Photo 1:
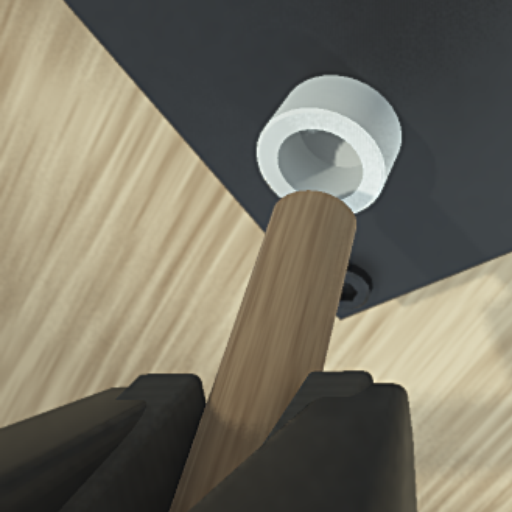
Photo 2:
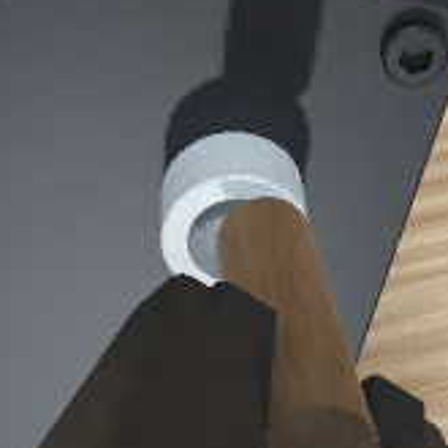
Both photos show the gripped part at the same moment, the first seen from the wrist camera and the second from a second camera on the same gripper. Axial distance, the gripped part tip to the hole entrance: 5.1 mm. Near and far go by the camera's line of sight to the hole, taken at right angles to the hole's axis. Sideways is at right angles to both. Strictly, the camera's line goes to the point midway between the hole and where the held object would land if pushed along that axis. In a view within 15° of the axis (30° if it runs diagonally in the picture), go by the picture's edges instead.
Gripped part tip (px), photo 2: (264,241)
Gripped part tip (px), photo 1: (315,220)
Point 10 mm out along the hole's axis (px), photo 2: (241,300)
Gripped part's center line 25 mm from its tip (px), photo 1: (260,411)
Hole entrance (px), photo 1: (320,166)
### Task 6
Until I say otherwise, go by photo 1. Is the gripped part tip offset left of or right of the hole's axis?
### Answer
Right
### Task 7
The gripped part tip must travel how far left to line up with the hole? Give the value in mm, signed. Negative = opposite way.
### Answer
2.3
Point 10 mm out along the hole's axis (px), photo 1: (291,215)
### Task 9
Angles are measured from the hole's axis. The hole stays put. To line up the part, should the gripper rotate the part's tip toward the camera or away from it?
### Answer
Rotate the tip 4.6° away from the camera.
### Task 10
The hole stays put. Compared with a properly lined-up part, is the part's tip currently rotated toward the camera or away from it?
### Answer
The tip is rotated 4.6° toward the camera.
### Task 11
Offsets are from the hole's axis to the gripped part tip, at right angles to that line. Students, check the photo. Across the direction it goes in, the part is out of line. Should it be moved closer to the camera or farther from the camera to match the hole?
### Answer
Closer
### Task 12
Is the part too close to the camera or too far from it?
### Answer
Too far
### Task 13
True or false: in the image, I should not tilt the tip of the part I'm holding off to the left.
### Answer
True
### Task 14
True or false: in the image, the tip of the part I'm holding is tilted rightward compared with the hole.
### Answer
False
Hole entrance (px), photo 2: (236,240)
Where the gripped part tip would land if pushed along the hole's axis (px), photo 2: (261,212)
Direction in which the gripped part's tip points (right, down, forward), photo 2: [-0.20, -0.31, 0.93]
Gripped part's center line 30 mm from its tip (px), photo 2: (303,401)
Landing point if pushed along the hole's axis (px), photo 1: (328,195)
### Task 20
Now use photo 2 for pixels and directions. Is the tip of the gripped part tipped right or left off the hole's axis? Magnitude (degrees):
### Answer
Left, 2.8°
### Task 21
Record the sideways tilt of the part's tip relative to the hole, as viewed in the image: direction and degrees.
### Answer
Left, 2.8°
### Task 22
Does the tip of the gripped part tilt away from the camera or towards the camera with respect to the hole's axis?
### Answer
Away
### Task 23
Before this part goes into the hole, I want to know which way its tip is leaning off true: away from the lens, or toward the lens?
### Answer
Away from the lens
